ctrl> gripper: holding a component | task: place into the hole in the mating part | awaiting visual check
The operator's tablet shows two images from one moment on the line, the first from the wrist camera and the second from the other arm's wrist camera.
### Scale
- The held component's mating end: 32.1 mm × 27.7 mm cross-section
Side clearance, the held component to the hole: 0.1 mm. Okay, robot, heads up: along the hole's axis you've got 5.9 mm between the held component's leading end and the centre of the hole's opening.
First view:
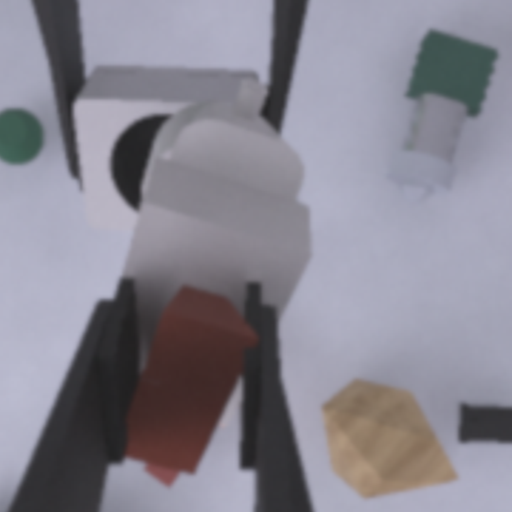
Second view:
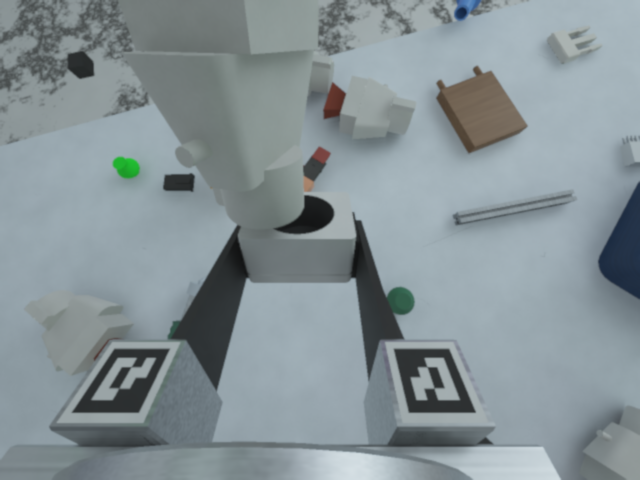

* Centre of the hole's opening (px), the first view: [168, 171]
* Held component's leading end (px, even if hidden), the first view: [214, 159]
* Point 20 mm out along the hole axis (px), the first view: [158, 211]
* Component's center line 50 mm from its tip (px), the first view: [196, 289]
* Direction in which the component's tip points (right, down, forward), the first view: [0.05, -0.67, 0.74]
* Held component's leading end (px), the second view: [266, 208]
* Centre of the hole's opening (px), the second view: [299, 212]
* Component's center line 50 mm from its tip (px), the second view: [241, 31]
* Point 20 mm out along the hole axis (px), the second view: [296, 164]
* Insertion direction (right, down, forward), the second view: [0.00, 0.77, 0.64]
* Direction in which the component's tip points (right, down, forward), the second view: [-0.01, 0.79, 0.62]
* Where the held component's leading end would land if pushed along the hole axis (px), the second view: [268, 221]
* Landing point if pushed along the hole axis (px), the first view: [215, 148]
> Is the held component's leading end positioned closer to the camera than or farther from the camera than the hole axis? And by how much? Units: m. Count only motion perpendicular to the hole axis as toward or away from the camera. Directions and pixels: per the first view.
Closer, 0.0081 m
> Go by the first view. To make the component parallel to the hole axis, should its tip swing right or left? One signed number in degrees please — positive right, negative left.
0
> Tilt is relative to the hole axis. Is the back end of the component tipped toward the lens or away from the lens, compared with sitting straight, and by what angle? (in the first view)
Away from the lens, 2°
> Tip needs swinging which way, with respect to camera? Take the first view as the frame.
Away from the camera.
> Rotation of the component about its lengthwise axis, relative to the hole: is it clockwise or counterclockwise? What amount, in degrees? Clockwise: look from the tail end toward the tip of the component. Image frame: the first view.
Clockwise, 17 deg
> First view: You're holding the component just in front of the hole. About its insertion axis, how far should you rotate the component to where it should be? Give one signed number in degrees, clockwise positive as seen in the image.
-17°
